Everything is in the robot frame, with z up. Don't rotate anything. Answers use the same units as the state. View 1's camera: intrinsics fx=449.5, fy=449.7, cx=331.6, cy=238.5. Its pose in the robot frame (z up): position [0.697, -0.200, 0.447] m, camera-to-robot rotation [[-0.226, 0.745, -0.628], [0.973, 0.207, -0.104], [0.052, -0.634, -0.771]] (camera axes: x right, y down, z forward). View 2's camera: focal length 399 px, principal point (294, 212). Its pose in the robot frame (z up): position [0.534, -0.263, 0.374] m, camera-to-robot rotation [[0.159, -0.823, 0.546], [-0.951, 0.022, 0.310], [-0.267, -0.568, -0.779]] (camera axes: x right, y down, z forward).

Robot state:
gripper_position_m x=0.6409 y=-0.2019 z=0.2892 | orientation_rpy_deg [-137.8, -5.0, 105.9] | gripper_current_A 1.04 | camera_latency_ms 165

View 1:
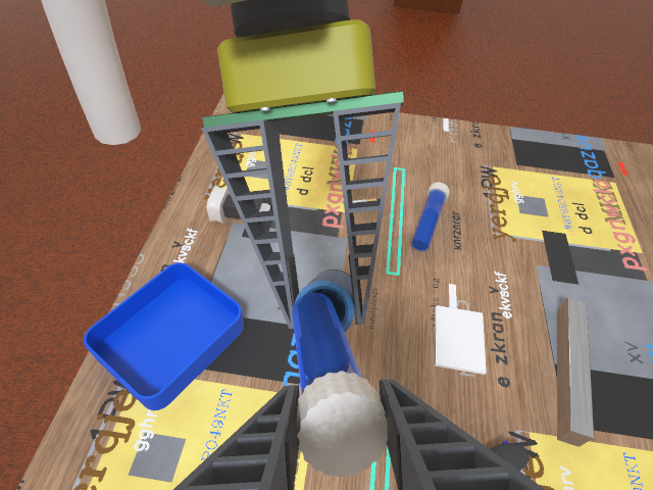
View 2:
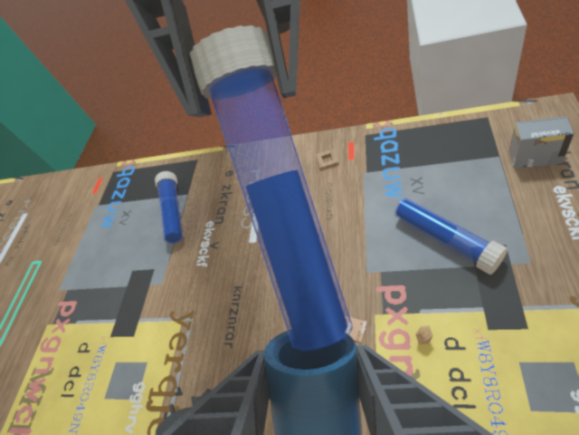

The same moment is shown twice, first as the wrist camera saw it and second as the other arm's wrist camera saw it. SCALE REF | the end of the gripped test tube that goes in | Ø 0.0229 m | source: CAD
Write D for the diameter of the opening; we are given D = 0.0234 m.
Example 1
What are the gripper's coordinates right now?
x=0.6409 y=-0.2019 z=0.2892

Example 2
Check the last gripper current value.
1.04 A

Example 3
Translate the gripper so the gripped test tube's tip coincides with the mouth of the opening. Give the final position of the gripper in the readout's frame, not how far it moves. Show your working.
Now at x=0.6409 y=-0.2019 z=0.2892
Move by x=-0.0034 y=0.0049 z=-0.0017
x: 0.6409 - 0.0034 = 0.6375
y: -0.2019 + 0.0049 = -0.1970
z: 0.2892 - 0.0017 = 0.2875
=> x=0.6375 y=-0.1970 z=0.2875
